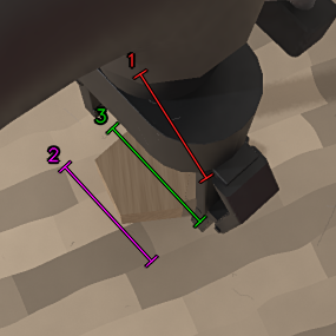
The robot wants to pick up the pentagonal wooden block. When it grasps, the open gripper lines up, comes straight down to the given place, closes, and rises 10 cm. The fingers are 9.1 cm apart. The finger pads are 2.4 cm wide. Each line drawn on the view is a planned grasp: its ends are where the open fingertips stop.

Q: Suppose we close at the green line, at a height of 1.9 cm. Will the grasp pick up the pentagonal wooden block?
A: Yes
